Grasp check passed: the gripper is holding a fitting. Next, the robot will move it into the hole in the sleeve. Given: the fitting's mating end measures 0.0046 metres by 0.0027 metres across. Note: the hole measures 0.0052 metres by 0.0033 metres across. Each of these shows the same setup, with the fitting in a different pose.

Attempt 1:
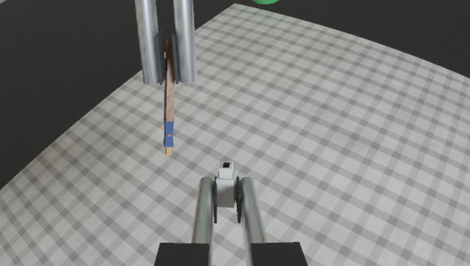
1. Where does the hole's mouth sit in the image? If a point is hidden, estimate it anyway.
(226, 164)
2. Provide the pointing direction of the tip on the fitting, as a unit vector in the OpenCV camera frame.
[-0.04, 0.97, 0.24]

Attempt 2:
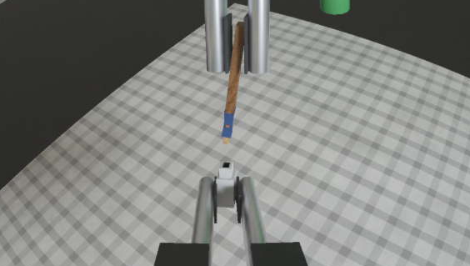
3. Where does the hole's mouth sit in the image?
(226, 164)
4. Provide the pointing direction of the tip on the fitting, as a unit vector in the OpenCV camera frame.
[-0.11, 0.84, 0.53]

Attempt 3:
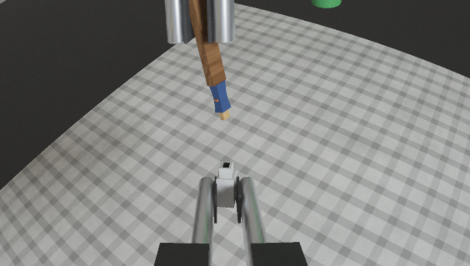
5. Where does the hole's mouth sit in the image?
(226, 164)
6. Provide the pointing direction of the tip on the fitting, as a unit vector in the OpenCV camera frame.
[0.22, 0.88, 0.43]
